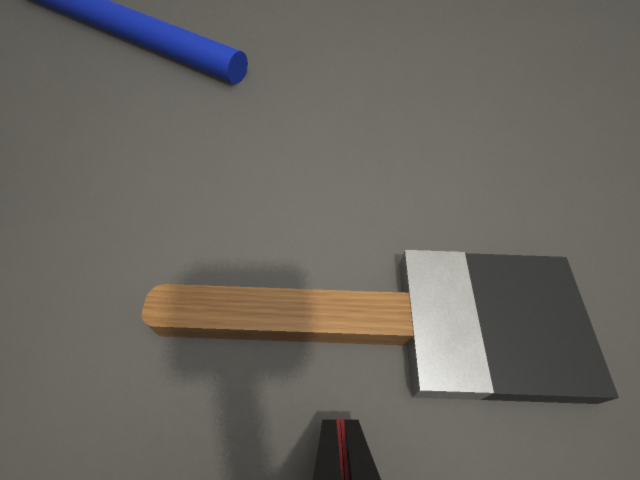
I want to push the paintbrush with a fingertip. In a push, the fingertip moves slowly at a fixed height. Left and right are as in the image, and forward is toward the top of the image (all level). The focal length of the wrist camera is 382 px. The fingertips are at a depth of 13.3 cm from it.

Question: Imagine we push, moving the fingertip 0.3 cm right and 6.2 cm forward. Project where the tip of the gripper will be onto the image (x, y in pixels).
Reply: (341, 271)

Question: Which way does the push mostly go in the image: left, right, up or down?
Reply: up

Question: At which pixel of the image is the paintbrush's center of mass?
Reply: (418, 319)

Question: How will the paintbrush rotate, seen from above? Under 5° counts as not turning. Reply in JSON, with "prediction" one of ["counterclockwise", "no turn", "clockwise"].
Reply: {"prediction": "clockwise"}
